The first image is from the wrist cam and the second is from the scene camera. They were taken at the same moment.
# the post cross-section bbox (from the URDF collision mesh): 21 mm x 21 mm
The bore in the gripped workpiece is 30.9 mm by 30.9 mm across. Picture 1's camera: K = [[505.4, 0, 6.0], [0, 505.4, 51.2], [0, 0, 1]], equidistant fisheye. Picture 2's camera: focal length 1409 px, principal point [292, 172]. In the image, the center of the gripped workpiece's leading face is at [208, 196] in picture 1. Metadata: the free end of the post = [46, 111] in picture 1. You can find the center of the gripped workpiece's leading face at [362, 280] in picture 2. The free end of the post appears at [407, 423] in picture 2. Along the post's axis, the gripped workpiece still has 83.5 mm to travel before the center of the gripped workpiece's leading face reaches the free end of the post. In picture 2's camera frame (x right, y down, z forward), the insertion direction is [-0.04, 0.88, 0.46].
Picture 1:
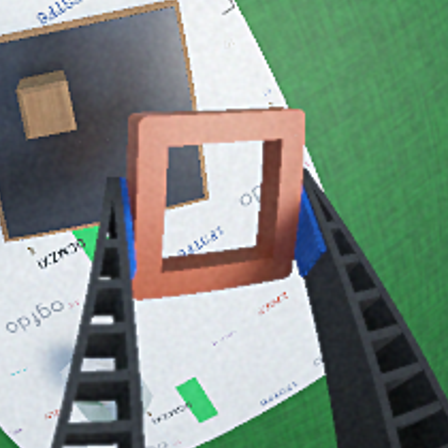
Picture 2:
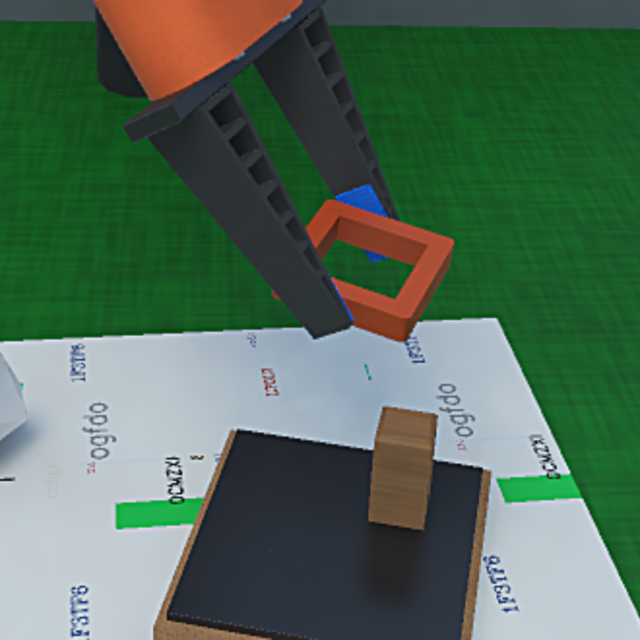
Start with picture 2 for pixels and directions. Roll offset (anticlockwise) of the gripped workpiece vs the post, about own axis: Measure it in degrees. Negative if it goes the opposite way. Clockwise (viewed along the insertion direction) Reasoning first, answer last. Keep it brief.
Across its leading end, its midline runs from [298, 258] to [428, 303]
Matched to the post, that would run from [294, 266] to [432, 294]
So it's rolled about 12° clockwise
Answer: -12
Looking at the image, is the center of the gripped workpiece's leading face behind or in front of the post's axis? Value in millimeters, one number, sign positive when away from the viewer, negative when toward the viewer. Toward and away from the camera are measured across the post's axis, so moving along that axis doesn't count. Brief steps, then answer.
Leading end at [362, 280], post at [407, 423]
Gap along the axis ≈ 83.5 mm
Pushed straight on, it lands at [348, 485]
Its miss has a component of 67.1 px toward the viewer
Scale that way ≈ 1.78 px/mm
Offset = 67.1 / 1.78 = 37.7 mm
Answer: -37.7
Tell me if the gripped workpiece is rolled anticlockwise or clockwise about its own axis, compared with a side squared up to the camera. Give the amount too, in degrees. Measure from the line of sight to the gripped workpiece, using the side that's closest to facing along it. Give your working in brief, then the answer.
Across its leading end, its midline runs from [298, 258] to [428, 303]
Square to the camera, that would run from [293, 269] to [432, 291]
So it's rolled about 16° clockwise
Answer: clockwise, 16°
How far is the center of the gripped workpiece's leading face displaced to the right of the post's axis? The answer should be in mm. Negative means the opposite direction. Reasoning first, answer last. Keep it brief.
Leading end at [362, 280], post at [407, 423]
Gap along the axis ≈ 83.5 mm
Pushed straight on, it lands at [348, 485]
Its miss has a component of 53.2 px to the left
Scale that way ≈ 2.81 px/mm
Offset = 53.2 / 2.81 = 18.9 mm
Answer: -18.9
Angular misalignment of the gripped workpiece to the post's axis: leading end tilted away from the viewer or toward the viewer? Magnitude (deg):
away, 7°
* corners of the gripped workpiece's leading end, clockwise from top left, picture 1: [127, 112], [285, 106], [273, 265], [121, 285]
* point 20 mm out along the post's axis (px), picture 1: [46, 121]
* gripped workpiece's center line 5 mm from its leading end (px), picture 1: [216, 201]
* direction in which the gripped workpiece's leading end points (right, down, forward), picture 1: [-0.02, 0.03, 1.00]
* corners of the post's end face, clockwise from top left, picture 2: [387, 406], [432, 413], [427, 441], [380, 433]
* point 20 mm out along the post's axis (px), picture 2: [411, 379]
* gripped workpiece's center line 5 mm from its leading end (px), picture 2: [364, 268]
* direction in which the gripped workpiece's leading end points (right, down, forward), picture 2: [-0.09, 0.82, 0.57]
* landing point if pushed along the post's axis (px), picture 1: [146, 126]
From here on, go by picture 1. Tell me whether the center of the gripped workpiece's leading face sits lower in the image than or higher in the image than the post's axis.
lower
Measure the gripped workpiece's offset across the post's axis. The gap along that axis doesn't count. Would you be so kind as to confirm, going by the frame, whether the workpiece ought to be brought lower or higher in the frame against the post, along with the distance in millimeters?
Higher, 6.5 mm
